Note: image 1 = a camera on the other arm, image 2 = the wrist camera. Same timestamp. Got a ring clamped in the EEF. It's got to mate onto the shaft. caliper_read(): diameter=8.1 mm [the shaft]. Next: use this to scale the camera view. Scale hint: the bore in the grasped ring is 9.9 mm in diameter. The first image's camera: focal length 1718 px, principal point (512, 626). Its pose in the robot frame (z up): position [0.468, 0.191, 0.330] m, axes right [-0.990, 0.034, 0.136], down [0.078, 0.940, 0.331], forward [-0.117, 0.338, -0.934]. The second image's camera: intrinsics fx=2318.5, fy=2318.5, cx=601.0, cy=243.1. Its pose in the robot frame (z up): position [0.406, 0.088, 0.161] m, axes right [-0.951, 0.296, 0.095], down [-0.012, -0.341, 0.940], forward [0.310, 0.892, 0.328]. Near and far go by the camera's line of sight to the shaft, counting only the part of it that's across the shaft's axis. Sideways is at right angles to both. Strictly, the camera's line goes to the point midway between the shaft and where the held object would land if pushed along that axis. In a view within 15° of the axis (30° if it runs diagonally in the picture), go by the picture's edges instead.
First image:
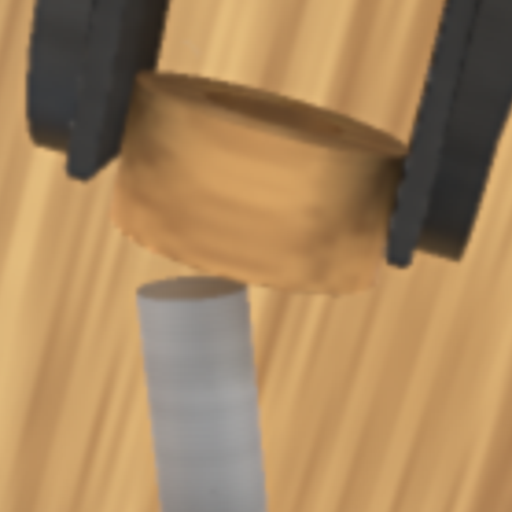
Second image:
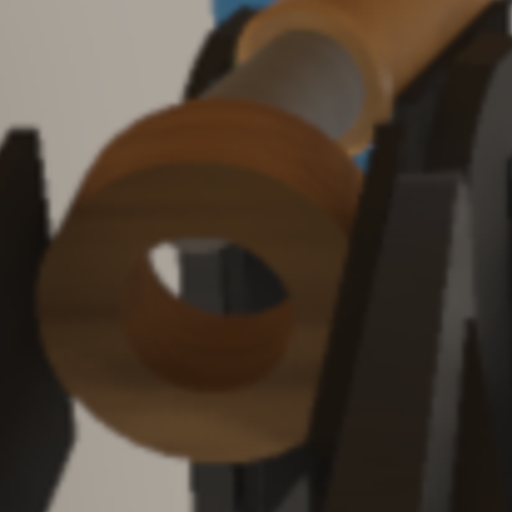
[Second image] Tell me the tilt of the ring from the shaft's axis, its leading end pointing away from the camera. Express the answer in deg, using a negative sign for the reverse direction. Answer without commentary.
13
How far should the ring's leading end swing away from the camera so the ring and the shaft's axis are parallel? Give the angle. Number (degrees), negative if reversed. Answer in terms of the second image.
-13
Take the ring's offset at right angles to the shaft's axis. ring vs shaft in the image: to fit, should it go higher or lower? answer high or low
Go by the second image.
high
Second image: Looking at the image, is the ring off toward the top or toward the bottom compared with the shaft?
It's off toward the bottom of the image.
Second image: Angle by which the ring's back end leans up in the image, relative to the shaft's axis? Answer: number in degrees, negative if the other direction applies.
-12
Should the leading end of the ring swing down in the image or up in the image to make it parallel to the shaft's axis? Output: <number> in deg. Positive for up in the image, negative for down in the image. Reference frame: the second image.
-12
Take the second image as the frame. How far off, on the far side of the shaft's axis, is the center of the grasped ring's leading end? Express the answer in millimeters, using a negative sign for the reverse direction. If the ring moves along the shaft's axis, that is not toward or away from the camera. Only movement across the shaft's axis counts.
-1.9
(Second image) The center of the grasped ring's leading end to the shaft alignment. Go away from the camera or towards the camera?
Away
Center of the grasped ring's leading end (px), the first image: (244, 250)
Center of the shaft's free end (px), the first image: (192, 287)
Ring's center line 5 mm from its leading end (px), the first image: (259, 181)
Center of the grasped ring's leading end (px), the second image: (230, 243)
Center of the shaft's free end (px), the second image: (186, 193)
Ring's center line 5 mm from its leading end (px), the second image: (218, 279)
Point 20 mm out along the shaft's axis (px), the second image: (22, 338)
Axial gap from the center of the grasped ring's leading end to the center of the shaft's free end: 2.9 mm
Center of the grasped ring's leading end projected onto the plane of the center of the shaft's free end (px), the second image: (250, 224)
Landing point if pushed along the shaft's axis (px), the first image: (247, 290)
